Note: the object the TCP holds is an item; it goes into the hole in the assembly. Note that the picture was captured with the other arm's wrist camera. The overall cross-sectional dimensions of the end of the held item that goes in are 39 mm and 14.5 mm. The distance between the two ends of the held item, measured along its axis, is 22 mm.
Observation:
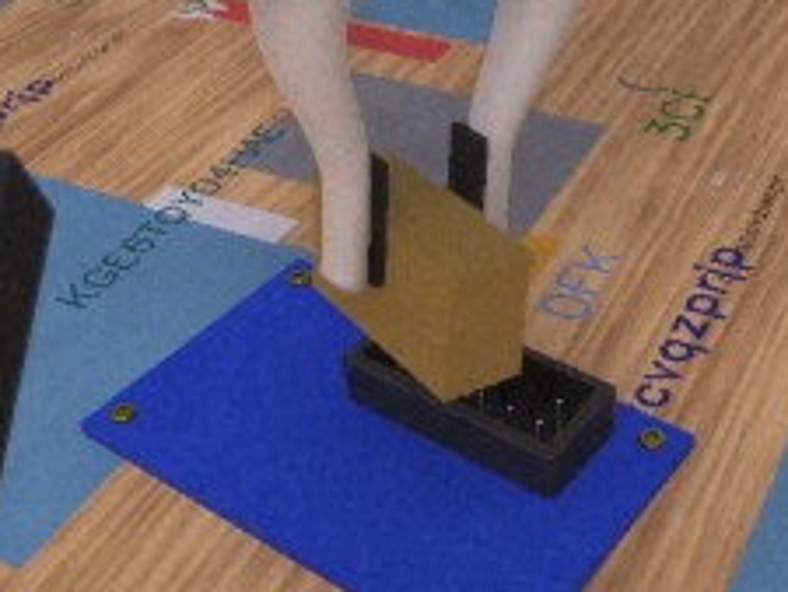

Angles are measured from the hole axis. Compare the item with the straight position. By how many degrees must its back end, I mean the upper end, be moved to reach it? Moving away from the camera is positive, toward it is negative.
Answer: -8°
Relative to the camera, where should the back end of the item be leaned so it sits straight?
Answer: Toward the camera
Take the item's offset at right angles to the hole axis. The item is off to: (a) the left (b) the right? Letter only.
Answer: a
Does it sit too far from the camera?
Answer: No.
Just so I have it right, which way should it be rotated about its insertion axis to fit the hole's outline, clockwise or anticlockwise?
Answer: Anticlockwise
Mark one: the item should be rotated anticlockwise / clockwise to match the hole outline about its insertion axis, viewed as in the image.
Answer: anticlockwise
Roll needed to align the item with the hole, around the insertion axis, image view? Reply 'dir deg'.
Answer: ccw 17
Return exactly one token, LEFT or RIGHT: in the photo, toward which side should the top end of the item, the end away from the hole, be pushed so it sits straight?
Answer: LEFT
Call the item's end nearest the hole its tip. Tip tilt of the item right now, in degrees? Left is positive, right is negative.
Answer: +7°
